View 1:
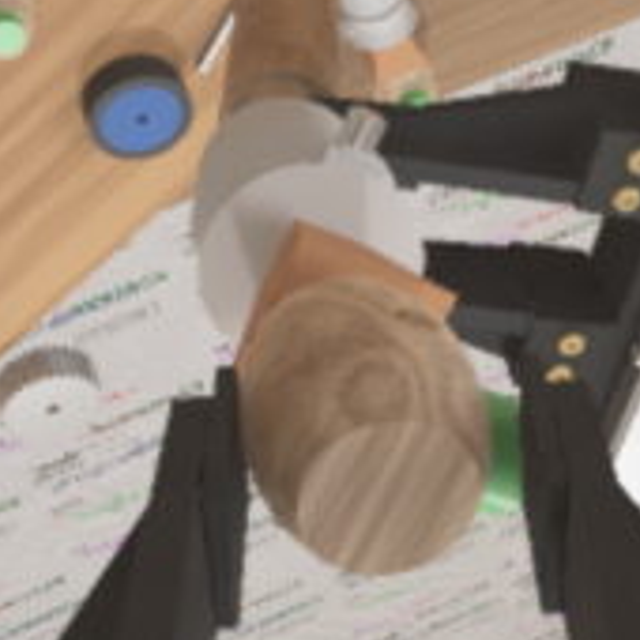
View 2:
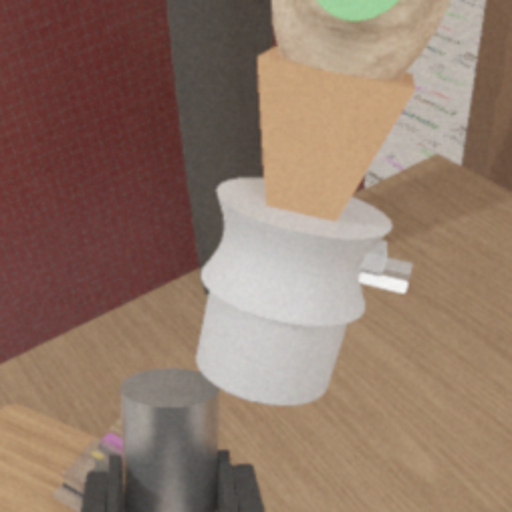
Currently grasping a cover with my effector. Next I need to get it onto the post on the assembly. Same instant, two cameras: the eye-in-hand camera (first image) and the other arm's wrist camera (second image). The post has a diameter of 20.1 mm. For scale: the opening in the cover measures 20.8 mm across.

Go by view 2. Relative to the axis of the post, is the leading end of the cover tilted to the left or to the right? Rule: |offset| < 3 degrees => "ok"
left
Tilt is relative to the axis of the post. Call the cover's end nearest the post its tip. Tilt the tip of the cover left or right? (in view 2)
Right
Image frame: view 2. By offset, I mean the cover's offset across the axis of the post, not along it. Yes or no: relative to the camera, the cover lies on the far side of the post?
Yes
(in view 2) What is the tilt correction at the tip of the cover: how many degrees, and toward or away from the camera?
7° toward the camera
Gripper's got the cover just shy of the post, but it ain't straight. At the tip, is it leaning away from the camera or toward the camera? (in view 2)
Away
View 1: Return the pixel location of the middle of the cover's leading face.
(281, 178)
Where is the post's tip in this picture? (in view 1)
(269, 265)
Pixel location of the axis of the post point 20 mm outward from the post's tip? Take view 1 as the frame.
(264, 335)
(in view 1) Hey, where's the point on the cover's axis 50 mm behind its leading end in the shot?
(331, 325)
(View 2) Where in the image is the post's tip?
(170, 386)
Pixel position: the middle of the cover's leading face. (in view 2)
(261, 370)
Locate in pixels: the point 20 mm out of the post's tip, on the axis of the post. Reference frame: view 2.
(169, 288)
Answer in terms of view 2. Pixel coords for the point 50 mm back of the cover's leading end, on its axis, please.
(329, 104)
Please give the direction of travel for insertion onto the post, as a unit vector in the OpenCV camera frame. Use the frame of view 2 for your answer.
[0.01, 0.89, 0.45]
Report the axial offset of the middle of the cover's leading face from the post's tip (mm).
3 mm
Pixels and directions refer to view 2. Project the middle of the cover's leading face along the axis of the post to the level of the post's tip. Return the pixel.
(261, 383)
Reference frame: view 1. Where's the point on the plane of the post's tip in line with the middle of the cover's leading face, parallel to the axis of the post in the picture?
(282, 169)
